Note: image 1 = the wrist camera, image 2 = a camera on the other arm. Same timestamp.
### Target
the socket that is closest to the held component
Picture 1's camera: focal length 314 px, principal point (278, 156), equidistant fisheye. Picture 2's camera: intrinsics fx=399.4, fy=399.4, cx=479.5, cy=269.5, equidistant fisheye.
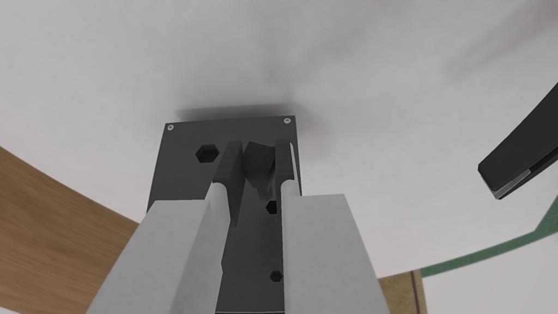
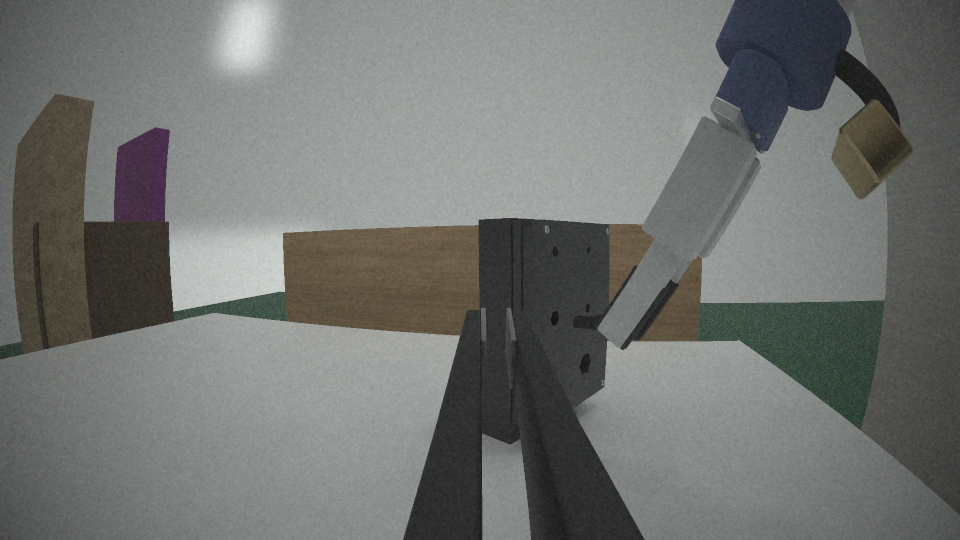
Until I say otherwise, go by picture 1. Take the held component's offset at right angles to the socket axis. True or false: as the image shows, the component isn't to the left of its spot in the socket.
False
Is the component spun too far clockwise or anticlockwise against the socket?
clockwise
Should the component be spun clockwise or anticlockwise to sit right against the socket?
anticlockwise
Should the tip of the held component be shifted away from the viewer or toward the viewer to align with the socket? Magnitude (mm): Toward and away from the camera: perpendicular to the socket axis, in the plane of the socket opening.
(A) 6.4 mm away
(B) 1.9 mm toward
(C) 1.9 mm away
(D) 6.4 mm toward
B
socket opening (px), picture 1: (274, 207)
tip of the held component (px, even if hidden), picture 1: (265, 194)
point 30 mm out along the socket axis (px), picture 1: (271, 179)
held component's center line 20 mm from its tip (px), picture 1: (262, 176)
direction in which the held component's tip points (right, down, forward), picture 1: [0.05, 0.53, 0.84]
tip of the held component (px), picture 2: (575, 322)
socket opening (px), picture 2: (554, 318)
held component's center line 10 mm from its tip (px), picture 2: (591, 323)
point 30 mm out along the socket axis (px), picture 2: (600, 324)
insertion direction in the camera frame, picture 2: [-0.73, -0.04, 0.68]
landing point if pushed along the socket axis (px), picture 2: (558, 319)
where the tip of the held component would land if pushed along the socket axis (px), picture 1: (267, 205)
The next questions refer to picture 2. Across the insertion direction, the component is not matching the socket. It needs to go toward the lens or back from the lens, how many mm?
Toward the lens, 4.1 mm.
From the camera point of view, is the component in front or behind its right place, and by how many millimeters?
Behind, 4.1 mm
